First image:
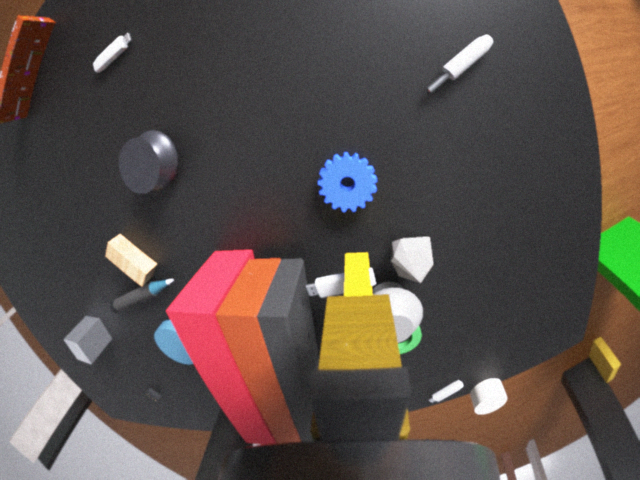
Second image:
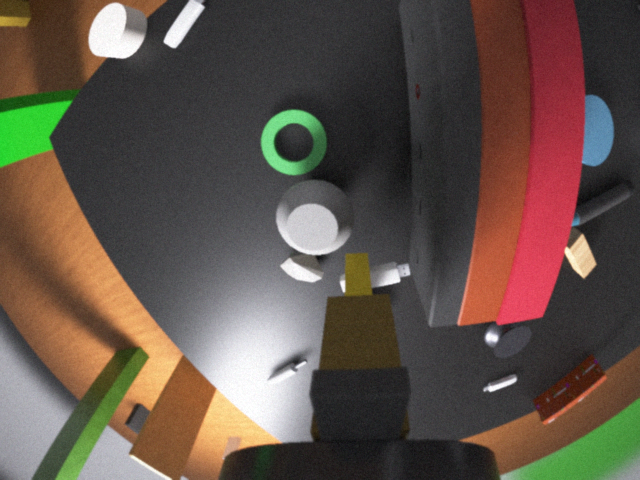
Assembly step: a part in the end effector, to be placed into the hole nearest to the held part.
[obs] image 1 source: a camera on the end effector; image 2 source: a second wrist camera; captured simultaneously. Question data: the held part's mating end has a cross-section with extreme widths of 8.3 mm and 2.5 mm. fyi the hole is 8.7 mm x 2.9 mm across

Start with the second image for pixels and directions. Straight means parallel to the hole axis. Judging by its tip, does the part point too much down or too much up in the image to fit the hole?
up
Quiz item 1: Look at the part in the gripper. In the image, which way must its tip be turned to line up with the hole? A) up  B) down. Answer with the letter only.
B
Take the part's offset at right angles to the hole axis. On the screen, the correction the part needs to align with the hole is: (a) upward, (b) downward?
(a) upward
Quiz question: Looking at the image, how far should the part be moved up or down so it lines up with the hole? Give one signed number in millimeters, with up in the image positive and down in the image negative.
+6.4 mm
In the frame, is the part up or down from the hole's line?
It's down from the line in the frame.
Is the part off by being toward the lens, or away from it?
Away from the lens, 6.2 mm.
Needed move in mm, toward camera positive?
6.2 mm
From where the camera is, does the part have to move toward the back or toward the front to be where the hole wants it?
front
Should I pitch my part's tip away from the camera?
Yes.
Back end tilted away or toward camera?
away
